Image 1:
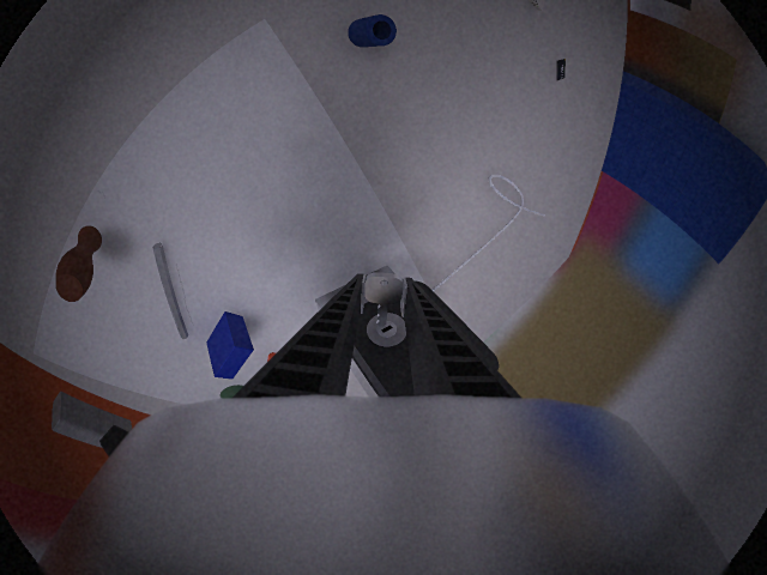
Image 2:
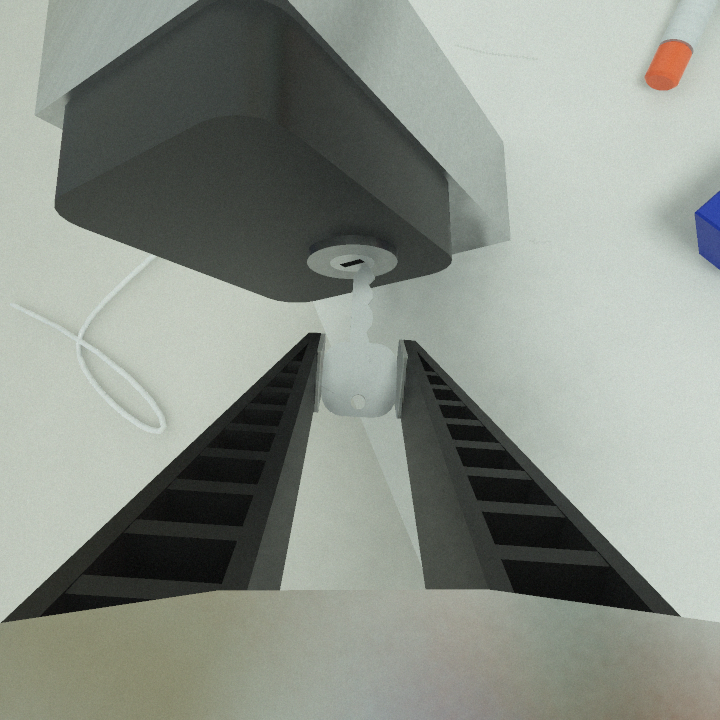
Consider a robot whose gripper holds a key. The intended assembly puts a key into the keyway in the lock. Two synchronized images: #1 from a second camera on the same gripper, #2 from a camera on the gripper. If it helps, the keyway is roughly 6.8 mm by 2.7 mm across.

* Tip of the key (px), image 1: (381, 325)
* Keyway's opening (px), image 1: (386, 329)
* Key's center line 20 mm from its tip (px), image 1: (382, 303)
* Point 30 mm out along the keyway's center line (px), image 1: (386, 297)
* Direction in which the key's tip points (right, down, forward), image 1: [-0.05, 0.71, 0.70]
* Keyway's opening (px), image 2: (352, 263)
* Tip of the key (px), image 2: (365, 267)
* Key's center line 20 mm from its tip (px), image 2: (361, 338)
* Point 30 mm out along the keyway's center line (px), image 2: (353, 370)
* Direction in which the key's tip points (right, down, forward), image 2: [0.05, -0.99, 0.14]
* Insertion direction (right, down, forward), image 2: [-0.01, -0.98, 0.21]
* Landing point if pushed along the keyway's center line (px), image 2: (365, 266)
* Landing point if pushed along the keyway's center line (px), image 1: (381, 325)
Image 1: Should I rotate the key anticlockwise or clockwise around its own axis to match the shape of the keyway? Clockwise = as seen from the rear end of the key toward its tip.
Anticlockwise
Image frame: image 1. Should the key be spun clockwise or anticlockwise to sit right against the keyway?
anticlockwise
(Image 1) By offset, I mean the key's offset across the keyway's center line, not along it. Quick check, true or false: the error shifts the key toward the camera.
False
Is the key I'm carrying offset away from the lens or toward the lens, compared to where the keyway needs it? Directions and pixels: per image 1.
It's offset away from the lens.
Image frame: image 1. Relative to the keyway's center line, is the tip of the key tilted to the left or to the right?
Left
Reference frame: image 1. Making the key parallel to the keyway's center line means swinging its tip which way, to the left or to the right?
Right
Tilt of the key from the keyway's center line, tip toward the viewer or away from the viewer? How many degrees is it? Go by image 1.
4° toward
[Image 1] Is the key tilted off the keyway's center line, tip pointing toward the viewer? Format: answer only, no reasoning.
Yes
